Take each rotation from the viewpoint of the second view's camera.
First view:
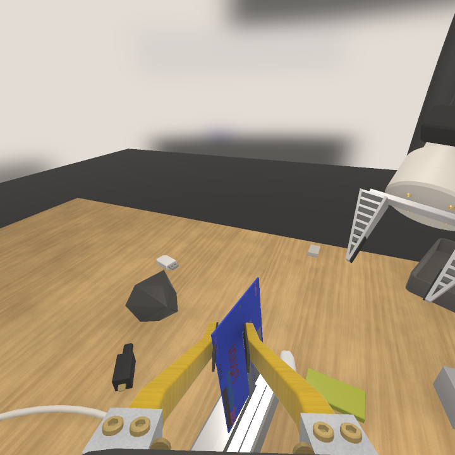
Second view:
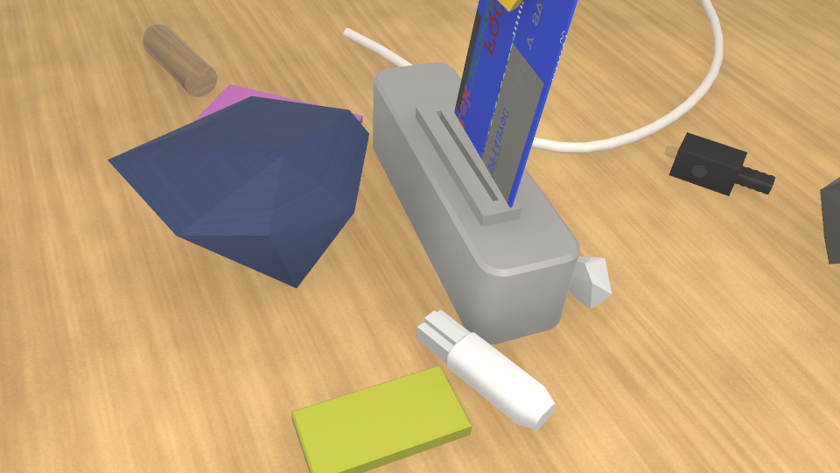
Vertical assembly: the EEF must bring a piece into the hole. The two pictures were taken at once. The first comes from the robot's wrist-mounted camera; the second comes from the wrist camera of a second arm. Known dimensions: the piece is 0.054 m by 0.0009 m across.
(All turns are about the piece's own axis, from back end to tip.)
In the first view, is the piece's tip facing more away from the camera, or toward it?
away
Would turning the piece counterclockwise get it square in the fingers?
yes
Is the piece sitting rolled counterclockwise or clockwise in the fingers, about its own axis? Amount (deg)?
31° clockwise
